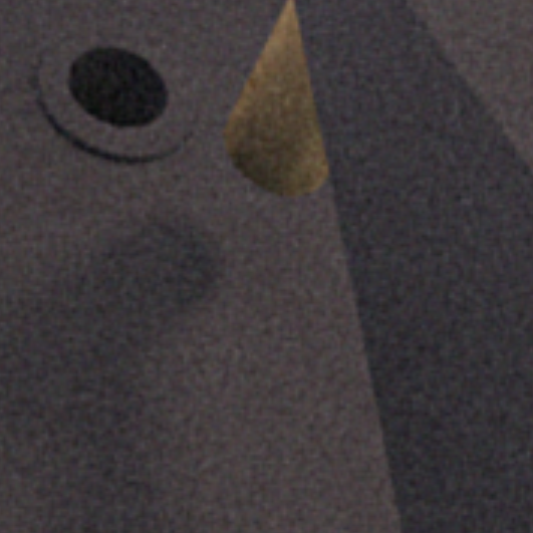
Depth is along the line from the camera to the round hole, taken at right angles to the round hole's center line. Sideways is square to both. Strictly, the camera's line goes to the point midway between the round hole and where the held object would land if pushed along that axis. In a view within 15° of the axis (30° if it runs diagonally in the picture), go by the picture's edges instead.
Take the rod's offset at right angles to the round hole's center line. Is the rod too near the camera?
Yes
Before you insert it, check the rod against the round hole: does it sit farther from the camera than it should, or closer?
Closer
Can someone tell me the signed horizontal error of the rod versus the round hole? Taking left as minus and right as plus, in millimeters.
+23.5 mm
